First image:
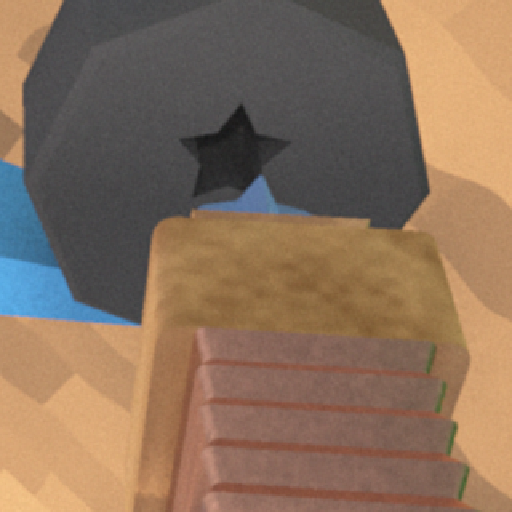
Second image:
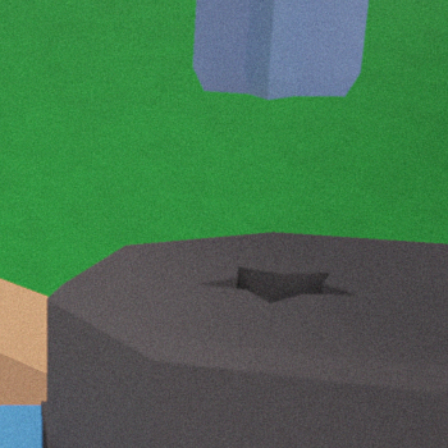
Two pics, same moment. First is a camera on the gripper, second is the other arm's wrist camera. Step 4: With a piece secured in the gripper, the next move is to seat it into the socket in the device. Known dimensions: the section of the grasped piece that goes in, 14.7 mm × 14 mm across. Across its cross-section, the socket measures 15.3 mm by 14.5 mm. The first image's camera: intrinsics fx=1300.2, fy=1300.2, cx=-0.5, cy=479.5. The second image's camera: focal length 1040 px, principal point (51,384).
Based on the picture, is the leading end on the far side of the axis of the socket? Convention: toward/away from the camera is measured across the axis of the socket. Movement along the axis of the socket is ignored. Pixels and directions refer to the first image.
No
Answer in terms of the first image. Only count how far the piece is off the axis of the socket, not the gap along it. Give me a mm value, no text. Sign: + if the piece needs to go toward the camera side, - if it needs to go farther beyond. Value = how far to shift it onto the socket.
-1.5
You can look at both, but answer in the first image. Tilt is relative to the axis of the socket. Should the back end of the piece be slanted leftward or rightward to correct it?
It should be slanted rightward.
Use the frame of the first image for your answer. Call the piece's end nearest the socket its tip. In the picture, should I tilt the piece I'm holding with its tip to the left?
Yes
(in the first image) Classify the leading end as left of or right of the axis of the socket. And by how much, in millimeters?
Right, 0.5 mm
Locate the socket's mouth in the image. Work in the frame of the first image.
(232,157)
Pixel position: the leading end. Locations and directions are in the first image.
(251,222)
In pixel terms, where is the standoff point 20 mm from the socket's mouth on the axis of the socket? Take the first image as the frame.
(251,241)
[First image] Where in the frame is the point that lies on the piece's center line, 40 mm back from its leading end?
(277,440)
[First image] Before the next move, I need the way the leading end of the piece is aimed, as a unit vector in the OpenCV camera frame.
[0.07, -0.70, 0.71]
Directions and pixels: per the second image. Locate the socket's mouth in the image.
(278,283)
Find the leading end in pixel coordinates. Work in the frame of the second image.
(275,90)
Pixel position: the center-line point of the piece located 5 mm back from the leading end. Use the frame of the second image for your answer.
(280,33)
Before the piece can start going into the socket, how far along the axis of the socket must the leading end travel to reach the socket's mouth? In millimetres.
18.2 mm
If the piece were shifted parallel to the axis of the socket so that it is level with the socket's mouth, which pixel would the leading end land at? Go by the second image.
(262,283)
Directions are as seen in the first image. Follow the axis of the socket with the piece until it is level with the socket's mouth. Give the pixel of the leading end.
(234,146)
